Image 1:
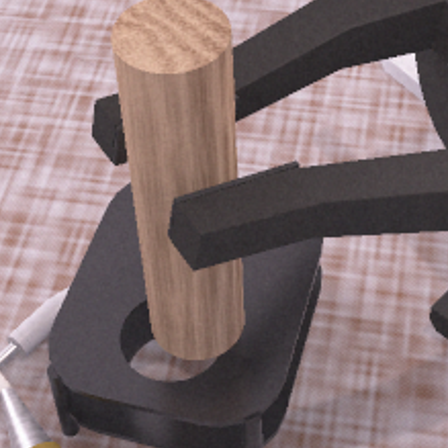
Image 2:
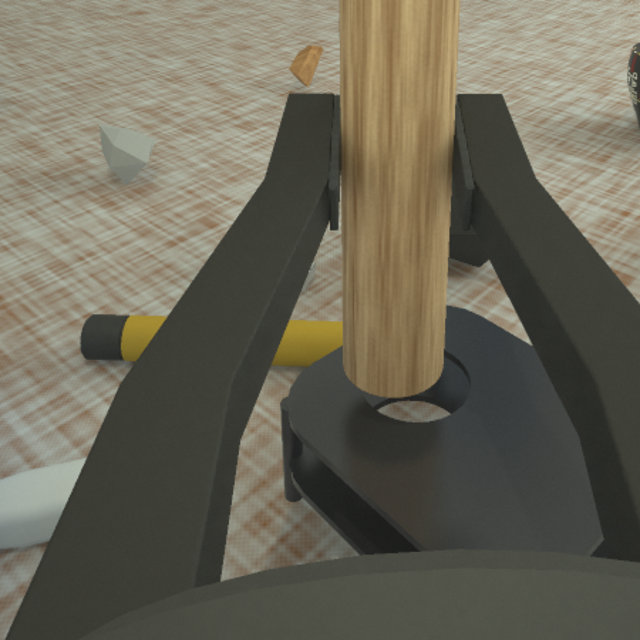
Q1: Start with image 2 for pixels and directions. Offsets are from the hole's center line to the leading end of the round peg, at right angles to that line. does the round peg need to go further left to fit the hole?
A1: no

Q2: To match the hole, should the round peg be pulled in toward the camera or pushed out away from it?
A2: Pushed out

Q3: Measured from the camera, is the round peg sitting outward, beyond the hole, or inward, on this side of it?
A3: Inward
